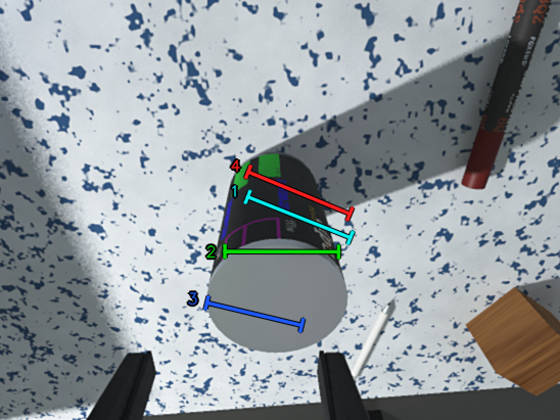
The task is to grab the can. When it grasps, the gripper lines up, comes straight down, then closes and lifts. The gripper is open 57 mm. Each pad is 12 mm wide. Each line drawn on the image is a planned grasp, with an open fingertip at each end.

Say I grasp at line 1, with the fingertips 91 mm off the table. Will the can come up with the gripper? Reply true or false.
false
